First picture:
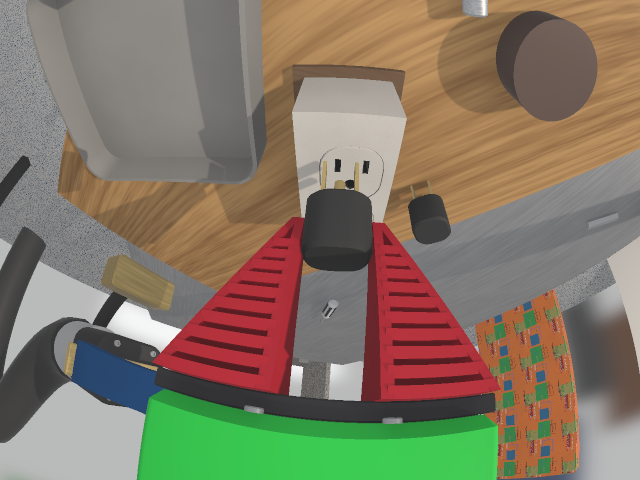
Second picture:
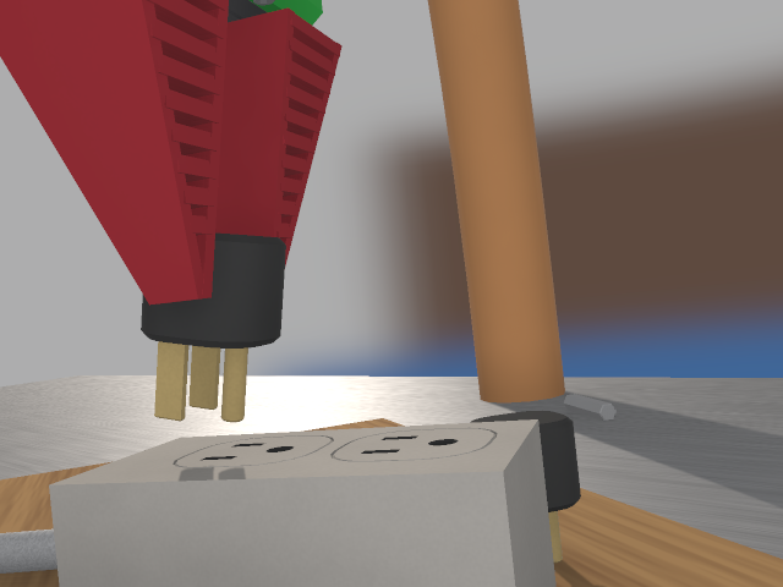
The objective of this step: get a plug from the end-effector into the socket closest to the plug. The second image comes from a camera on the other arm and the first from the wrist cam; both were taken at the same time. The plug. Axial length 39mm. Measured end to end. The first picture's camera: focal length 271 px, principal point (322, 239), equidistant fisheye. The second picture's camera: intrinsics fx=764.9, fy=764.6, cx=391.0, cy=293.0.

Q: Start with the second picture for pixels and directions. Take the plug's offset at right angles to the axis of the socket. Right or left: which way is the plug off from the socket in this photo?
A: It's off to the left.

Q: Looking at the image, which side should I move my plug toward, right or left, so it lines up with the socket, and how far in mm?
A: Right, 9.1 mm

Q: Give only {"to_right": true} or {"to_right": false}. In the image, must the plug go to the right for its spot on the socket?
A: {"to_right": true}

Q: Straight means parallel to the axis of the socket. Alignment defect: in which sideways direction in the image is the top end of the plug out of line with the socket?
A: Right

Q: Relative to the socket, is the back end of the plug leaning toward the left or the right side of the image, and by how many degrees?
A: Toward the right side, 8.9 degrees

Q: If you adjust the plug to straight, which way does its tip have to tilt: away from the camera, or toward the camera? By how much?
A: Toward the camera, 5.8 degrees
